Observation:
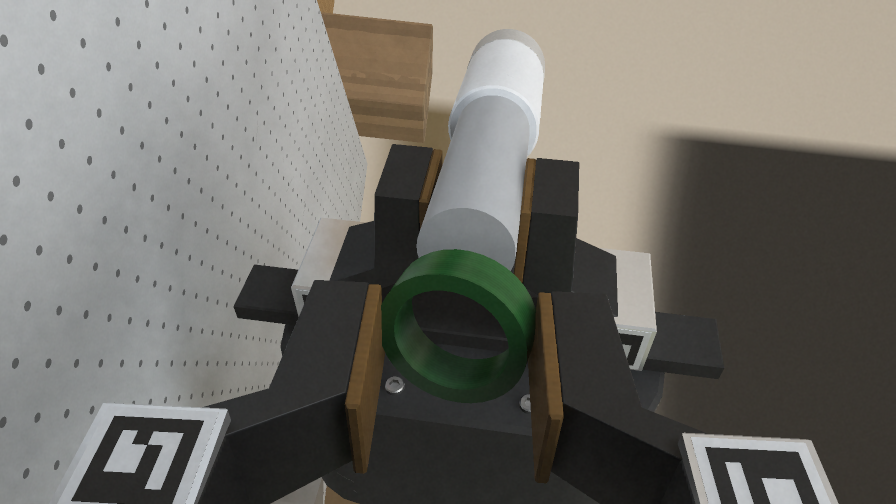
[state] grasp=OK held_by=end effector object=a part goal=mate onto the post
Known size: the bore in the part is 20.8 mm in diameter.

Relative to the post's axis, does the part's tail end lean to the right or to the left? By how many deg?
left, 10°

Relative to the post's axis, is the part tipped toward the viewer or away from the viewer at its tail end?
toward

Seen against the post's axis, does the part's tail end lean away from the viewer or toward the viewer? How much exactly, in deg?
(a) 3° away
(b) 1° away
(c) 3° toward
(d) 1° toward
c

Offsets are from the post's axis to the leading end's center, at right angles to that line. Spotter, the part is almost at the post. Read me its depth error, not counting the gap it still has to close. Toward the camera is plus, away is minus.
-6 mm

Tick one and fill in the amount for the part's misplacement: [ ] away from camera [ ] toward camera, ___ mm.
Away from camera, 6 mm

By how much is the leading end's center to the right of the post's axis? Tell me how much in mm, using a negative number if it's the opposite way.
2
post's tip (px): (465, 251)
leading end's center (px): (465, 313)
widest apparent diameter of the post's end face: 100 px
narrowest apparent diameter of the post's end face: 82 px
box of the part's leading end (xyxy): [397, 248, 537, 372]
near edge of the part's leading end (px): (478, 252)
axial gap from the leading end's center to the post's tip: 11 mm
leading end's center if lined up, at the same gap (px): (457, 286)
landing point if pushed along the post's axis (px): (472, 276)
